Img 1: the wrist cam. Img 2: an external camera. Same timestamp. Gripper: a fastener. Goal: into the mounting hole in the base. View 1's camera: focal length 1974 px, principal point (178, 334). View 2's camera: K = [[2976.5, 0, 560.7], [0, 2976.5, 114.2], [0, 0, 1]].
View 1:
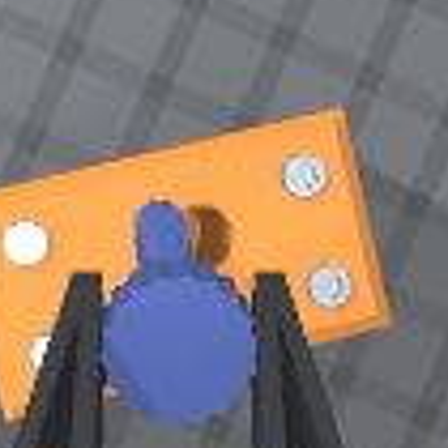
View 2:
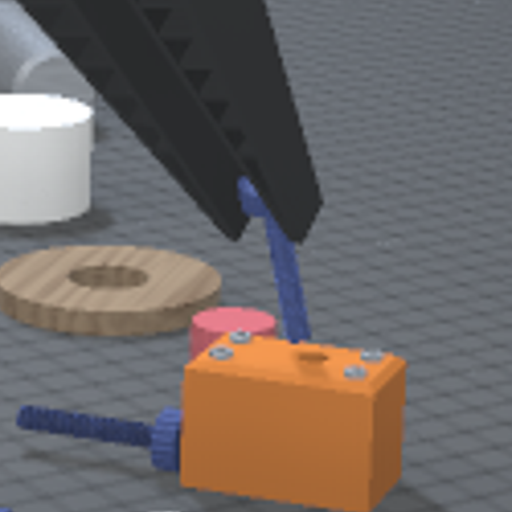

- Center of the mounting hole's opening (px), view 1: (203, 237)
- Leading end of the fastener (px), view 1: (159, 224)
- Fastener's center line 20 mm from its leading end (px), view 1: (170, 292)
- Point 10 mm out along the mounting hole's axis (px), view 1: (219, 240)
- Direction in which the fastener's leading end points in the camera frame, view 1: [-0.05, -0.33, 0.94]
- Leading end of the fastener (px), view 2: (298, 337)
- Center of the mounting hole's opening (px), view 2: (314, 356)
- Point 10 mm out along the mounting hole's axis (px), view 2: (316, 306)
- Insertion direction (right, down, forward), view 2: [-0.06, 0.97, 0.24]
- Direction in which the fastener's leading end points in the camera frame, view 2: [0.13, 0.90, 0.42]
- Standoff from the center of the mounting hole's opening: 3 mm
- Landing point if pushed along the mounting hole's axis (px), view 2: (298, 350)
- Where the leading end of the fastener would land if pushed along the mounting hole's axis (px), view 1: (156, 223)
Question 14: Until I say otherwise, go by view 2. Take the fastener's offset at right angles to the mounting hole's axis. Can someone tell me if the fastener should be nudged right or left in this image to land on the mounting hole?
It should be nudged right.
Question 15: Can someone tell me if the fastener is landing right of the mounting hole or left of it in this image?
It's landing left of it.
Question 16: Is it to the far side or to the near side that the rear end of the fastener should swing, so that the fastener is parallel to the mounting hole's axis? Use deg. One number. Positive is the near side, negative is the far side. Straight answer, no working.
-11
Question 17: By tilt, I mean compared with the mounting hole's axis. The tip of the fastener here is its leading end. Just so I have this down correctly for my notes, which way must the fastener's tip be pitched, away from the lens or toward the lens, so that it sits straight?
Toward
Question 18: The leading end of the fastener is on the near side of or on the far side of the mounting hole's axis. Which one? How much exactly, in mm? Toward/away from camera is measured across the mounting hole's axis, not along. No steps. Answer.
3 mm to the far side
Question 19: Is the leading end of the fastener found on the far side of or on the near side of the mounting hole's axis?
Far side
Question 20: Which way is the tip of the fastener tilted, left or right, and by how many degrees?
Right, 12 degrees
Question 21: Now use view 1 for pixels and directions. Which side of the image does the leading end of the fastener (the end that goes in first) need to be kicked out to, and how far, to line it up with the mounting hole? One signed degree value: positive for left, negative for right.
5°
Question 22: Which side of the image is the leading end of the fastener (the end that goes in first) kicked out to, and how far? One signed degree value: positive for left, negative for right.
-5°
